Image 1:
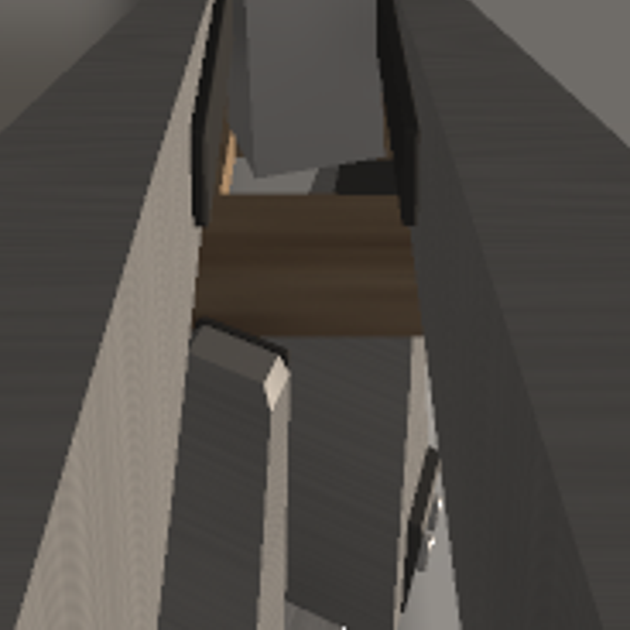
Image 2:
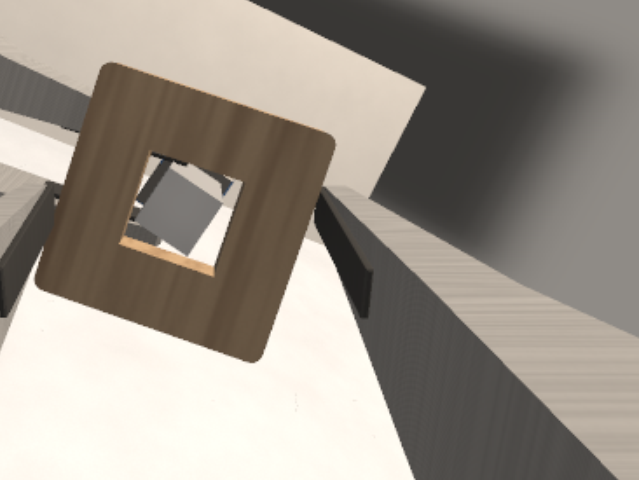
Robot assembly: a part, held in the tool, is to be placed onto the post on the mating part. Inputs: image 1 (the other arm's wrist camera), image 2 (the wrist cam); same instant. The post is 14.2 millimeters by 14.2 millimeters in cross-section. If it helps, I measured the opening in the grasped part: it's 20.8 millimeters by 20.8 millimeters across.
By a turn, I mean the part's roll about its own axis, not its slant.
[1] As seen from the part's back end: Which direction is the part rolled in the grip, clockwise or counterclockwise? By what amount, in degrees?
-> clockwise, 18°
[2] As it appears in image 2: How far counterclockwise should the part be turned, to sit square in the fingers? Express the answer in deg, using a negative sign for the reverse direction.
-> 18
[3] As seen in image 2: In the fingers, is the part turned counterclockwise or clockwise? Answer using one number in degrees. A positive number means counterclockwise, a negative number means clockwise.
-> -18
